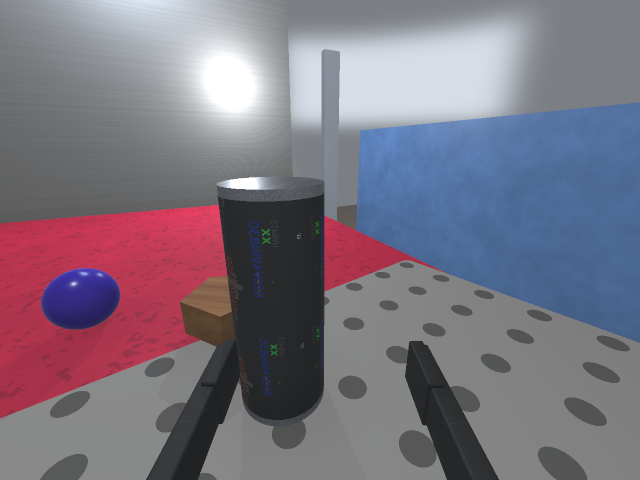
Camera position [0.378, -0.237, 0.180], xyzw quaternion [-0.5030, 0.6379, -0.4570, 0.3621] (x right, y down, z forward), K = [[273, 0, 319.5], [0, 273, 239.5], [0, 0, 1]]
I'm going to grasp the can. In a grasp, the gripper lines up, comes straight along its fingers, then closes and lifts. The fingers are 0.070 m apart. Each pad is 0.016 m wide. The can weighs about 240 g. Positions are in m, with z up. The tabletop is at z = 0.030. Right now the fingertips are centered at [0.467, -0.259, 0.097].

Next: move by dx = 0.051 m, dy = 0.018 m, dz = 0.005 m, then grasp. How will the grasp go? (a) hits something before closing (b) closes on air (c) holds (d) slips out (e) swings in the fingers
c

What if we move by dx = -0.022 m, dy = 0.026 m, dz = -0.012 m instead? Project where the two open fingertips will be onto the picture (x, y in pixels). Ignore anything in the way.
[158, 448] and [367, 450]

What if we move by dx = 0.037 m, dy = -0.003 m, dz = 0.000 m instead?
[248, 308] and [376, 308]

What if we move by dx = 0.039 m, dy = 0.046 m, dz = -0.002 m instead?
[150, 322] and [285, 323]

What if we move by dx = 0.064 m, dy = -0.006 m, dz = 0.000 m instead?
[252, 285] and [362, 285]
